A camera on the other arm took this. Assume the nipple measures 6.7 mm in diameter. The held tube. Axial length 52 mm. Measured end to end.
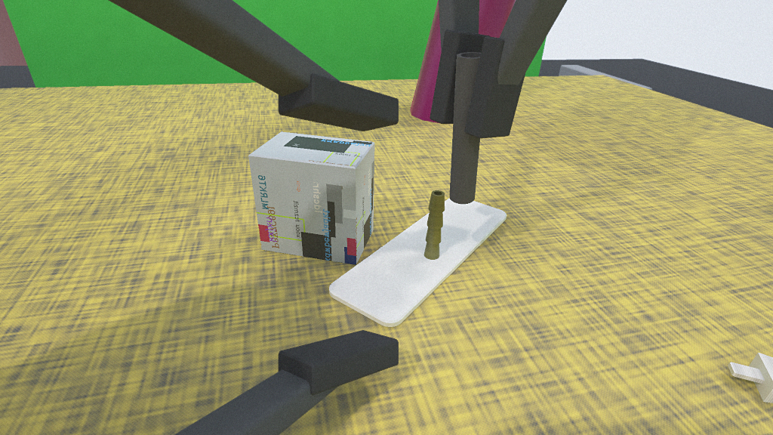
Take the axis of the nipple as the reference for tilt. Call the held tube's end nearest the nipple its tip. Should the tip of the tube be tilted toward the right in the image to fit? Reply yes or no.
no
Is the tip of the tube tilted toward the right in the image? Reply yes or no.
yes
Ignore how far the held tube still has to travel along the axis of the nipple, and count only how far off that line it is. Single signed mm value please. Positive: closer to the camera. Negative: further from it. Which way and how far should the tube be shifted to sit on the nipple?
-3.0
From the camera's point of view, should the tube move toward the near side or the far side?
Toward the far side.
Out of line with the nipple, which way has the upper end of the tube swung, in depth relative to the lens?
Toward the lens
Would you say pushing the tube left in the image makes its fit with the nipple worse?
No
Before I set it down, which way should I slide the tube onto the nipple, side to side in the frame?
Left
